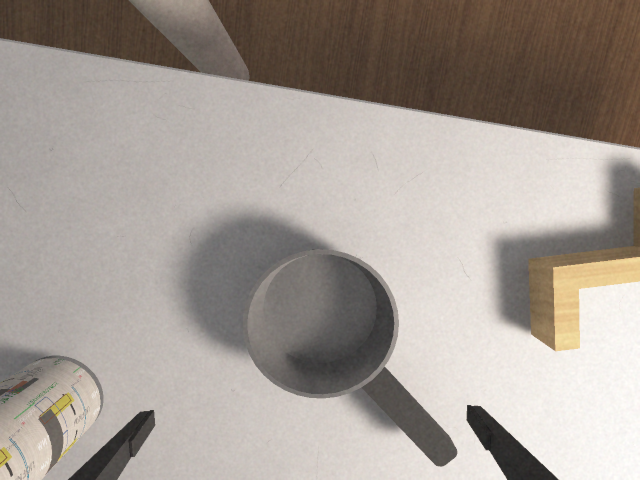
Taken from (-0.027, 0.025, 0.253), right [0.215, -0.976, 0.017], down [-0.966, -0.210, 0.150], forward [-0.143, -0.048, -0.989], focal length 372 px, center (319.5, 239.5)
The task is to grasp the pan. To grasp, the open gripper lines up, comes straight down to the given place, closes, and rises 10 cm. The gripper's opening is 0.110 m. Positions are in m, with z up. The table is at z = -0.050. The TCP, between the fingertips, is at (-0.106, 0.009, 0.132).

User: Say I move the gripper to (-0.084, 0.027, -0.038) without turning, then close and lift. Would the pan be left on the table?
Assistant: Yes

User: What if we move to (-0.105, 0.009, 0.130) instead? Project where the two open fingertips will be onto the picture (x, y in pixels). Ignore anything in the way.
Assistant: (157, 412) and (465, 407)

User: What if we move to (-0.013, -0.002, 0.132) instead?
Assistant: (232, 162) and (575, 160)

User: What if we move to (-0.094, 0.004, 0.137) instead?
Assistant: (167, 398) and (495, 392)

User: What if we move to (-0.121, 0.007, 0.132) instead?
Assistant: (152, 455) and (458, 450)

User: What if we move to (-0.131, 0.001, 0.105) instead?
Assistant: (189, 434) and (442, 429)

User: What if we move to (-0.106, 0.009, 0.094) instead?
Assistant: (190, 365) and (432, 361)

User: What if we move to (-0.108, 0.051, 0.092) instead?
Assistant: (97, 350) and (340, 346)
